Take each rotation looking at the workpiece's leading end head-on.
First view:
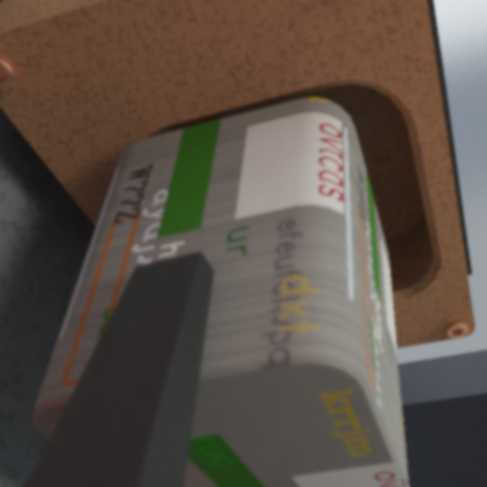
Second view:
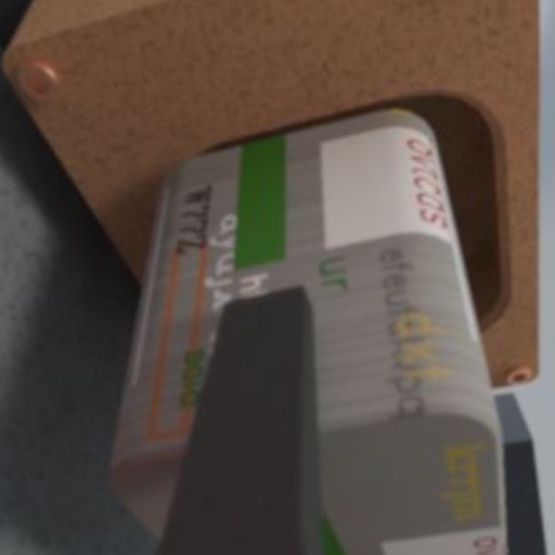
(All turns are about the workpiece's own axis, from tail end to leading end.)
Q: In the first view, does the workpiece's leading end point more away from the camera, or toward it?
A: Away
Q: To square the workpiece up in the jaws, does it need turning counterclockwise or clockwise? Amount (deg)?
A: 2 deg clockwise
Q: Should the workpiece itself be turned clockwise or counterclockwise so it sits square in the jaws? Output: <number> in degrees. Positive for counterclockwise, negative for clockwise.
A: -2
